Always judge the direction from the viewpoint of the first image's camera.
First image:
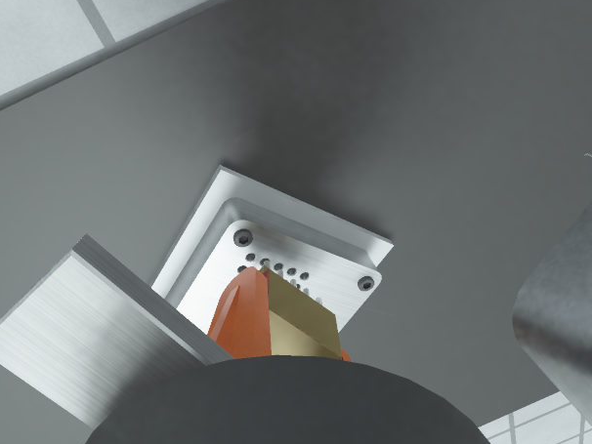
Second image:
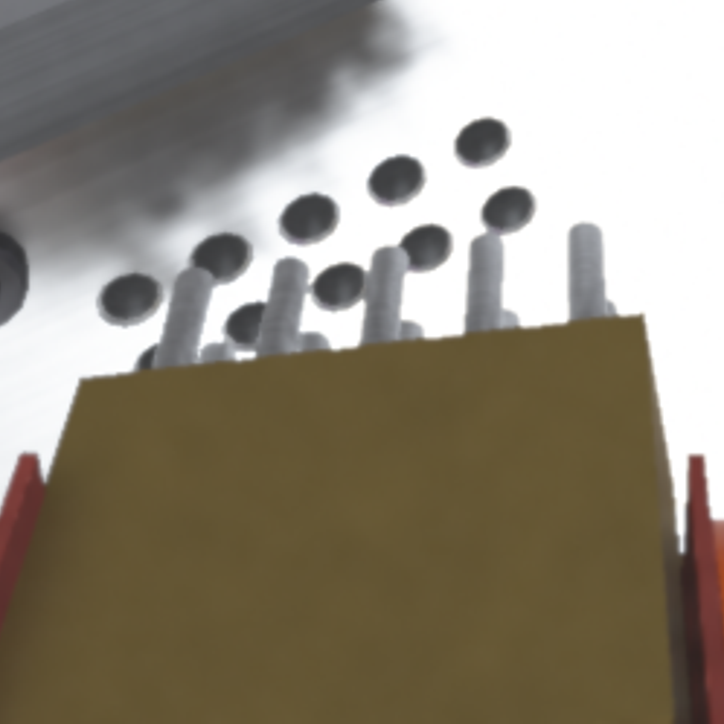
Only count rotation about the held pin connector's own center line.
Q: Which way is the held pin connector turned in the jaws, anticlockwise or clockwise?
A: Anticlockwise
